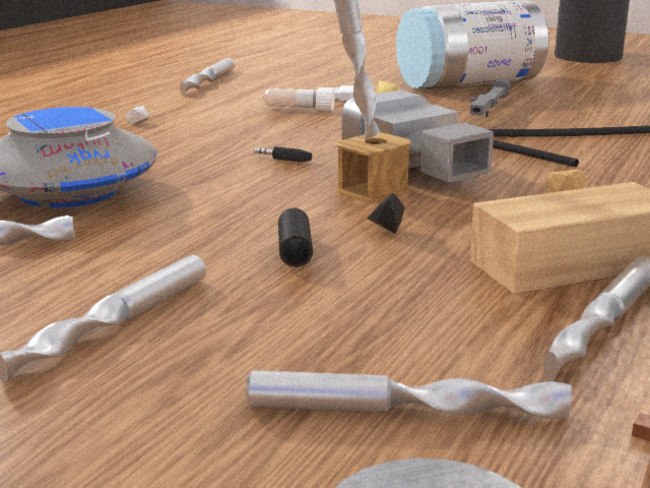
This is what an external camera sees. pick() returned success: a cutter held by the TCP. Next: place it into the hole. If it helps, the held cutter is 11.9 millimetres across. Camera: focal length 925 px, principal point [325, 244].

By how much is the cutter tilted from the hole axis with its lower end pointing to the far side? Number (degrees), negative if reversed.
6
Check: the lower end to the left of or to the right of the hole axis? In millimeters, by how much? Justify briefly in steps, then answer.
Lower end at [372, 135], hole at [375, 141]
Gap along the axis ≈ 3.5 mm
Pushed straight in, it lands at [372, 141]
Its miss has a component of 3.9 px left
Scale that way ≈ 1.84 px/mm
Offset = 3.9 / 1.84 = 2.1 mm
Answer: 2.1 mm left
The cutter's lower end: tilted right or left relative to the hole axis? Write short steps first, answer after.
Lower end at [372, 135]
50 mm back along its center line: [354, 46]
If it were straight, that would be at [373, 42]
The difference has a component of 18.9 px left
At about 1.92 px/mm, that's 18.9 / 1.92 = 9.8 mm
Its top leans asin(9.8 / 50) = 11° that way, so its lower end points right
Answer: right
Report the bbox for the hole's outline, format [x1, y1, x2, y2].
[364, 138, 387, 144]
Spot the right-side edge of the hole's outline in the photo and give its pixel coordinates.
[387, 141]
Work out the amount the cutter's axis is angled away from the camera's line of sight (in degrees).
70
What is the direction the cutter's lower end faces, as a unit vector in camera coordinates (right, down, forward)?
[0.20, 0.87, 0.45]
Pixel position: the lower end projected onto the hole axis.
[376, 135]
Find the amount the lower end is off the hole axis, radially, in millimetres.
2.1
